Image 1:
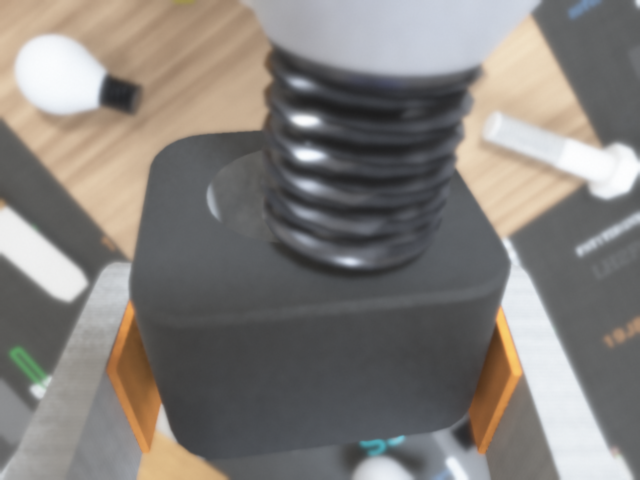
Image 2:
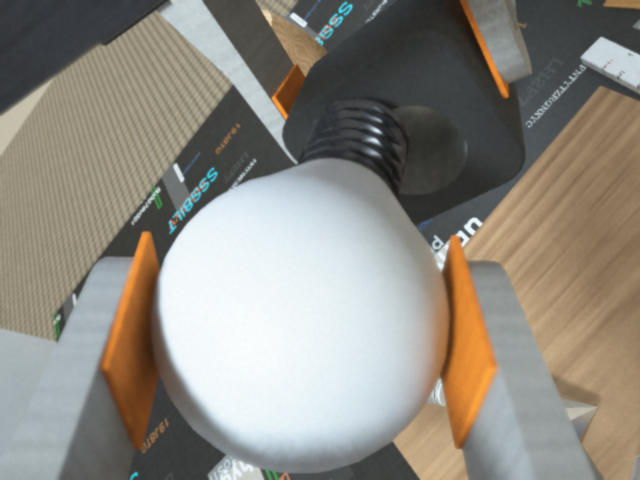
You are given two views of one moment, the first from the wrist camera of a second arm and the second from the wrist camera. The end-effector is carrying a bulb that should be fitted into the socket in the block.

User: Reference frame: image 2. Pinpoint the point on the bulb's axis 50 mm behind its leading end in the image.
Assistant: [272, 402]
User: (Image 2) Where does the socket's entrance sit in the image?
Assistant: [413, 153]
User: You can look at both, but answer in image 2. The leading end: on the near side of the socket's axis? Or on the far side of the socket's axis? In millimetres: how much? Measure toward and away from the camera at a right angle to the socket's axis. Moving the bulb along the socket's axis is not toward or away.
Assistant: Near side, 2.6 mm
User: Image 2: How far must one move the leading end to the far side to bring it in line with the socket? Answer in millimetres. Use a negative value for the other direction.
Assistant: 2.6
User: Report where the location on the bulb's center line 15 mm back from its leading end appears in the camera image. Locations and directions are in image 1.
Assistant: [372, 57]
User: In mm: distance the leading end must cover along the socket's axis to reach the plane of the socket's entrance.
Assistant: 2.1 mm
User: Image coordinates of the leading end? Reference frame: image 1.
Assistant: [350, 215]
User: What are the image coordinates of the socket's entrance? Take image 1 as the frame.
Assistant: [293, 188]
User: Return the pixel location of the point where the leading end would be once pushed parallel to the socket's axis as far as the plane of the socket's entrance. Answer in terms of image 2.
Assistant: [363, 131]
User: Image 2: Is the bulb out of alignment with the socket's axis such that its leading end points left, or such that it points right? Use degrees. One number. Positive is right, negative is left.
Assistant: 3
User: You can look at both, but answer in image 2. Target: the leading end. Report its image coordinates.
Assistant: [361, 138]
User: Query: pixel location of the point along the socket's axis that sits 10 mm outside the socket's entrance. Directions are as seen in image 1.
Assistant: [289, 102]
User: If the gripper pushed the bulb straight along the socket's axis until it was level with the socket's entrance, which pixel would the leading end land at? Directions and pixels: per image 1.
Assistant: [349, 232]
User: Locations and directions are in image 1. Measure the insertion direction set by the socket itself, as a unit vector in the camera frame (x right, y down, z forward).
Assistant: [0.00, 0.77, 0.63]
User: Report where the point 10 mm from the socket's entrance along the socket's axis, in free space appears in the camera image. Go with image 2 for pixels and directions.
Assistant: [408, 187]
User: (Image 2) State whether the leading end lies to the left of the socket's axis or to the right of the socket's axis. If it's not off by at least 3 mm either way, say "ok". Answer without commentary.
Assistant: Left
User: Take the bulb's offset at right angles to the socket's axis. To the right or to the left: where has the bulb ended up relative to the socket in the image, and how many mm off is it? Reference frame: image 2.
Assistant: To the left, 9.2 mm
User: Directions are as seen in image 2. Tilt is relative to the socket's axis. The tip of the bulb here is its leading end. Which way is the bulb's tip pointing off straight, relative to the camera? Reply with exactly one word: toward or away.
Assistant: toward
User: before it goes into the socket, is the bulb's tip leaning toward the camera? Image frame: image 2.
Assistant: yes
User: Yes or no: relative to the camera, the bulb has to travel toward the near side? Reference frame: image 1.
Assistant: No
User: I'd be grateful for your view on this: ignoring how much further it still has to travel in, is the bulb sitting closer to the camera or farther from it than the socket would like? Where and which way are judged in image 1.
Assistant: closer
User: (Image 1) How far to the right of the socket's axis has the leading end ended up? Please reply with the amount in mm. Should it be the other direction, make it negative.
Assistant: 5.7
